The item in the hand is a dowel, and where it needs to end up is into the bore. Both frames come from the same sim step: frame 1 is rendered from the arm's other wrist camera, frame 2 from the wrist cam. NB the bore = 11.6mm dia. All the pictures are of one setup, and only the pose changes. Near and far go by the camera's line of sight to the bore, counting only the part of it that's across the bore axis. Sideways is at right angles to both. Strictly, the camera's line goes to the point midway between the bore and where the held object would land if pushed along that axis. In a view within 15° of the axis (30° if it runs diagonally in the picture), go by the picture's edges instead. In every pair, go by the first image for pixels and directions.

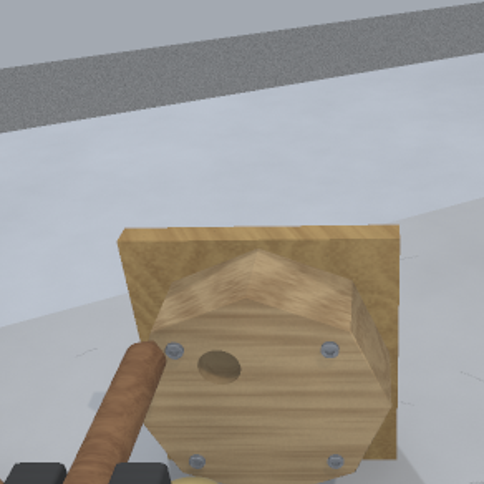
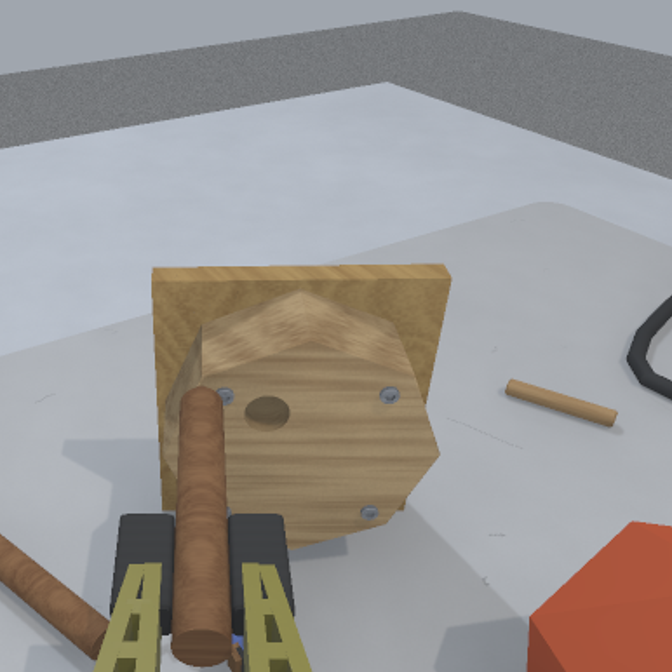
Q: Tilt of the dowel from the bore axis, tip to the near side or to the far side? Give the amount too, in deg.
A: 0 deg

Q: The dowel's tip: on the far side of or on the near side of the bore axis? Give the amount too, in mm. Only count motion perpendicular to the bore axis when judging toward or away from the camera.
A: near side, 0.7 mm
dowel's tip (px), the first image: [152, 344]
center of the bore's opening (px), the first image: [219, 367]
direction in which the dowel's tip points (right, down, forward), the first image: [0.03, -0.57, 0.82]

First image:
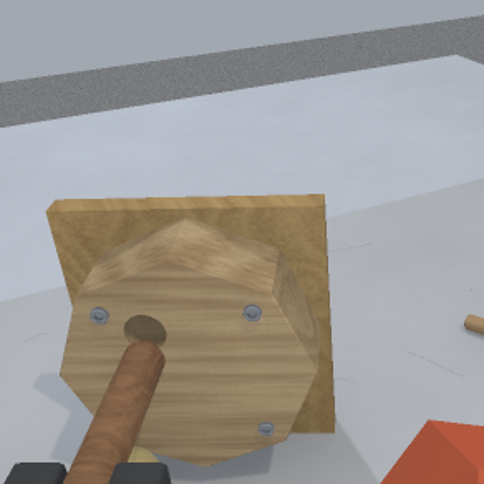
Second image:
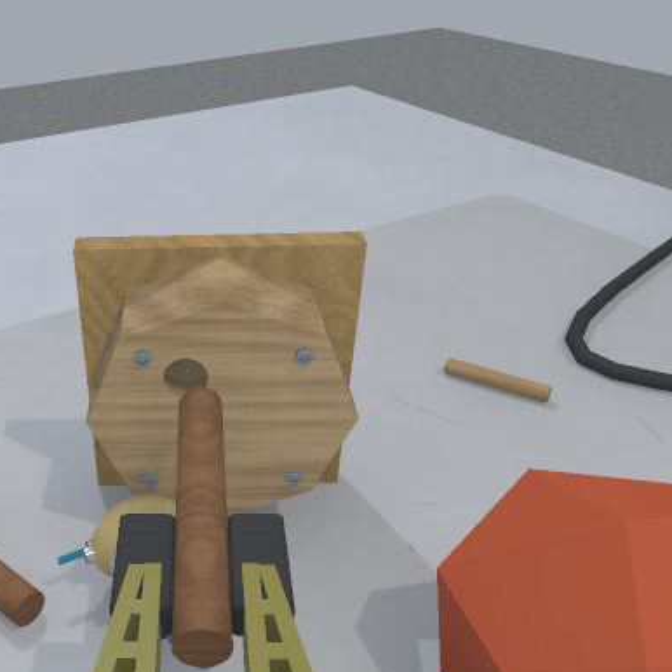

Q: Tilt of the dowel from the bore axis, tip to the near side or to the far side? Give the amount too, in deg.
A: near side, 1 deg

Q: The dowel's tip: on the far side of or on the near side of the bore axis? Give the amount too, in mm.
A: near side, 3.0 mm
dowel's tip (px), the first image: [150, 344]
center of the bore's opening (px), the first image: [144, 332]
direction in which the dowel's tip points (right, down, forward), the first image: [0.03, -0.57, 0.82]

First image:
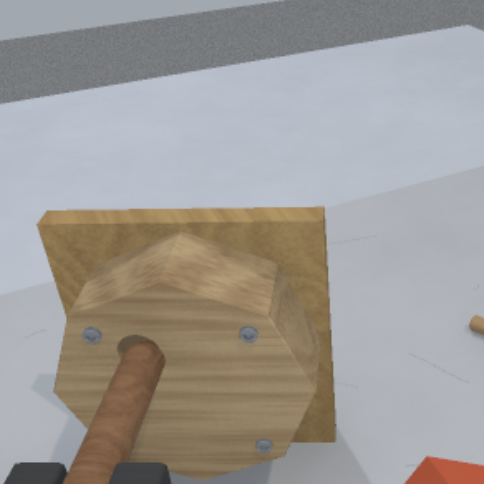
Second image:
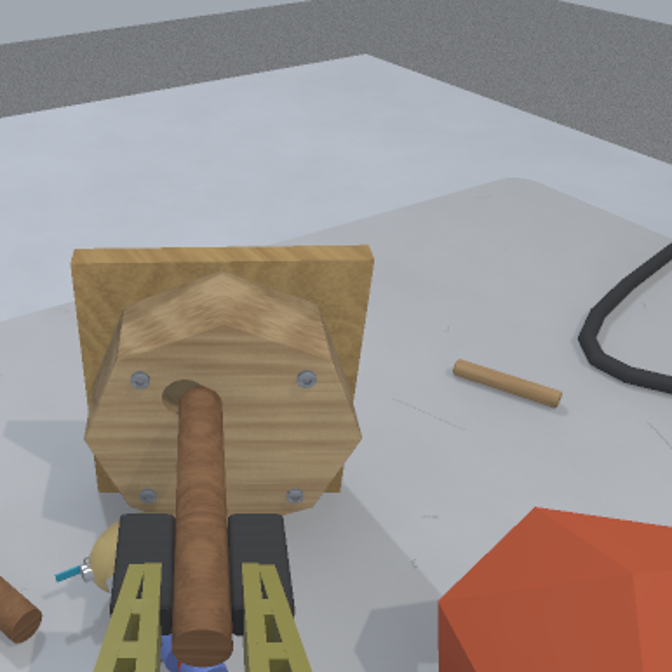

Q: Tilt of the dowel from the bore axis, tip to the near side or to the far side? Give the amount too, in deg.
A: far side, 2 deg

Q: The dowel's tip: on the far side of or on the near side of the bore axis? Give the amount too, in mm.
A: near side, 4.5 mm
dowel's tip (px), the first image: [150, 344]
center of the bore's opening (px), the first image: [139, 352]
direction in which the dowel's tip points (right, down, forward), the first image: [0.03, -0.57, 0.82]

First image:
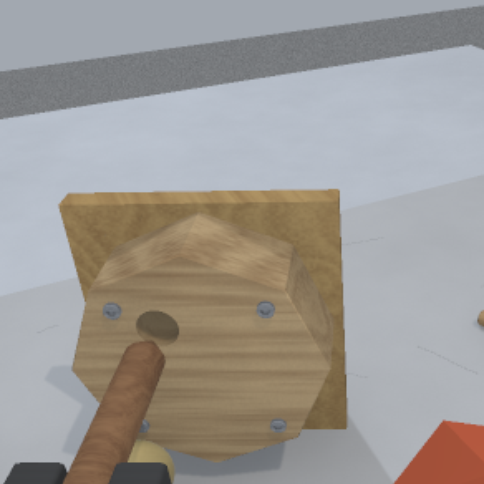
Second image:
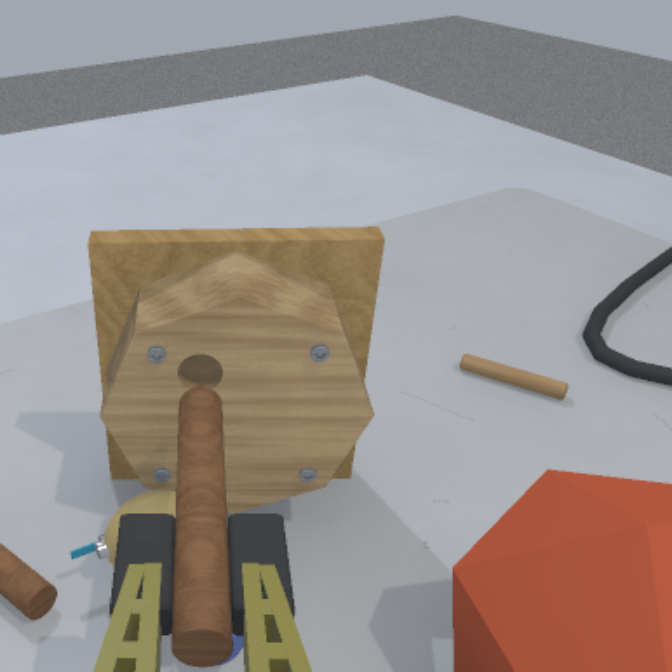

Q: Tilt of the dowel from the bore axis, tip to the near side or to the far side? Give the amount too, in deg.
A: 0 deg

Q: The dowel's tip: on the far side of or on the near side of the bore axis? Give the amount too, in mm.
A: 0.0 mm
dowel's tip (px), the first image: [150, 344]
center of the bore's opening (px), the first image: [157, 328]
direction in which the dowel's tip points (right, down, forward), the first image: [0.03, -0.57, 0.82]
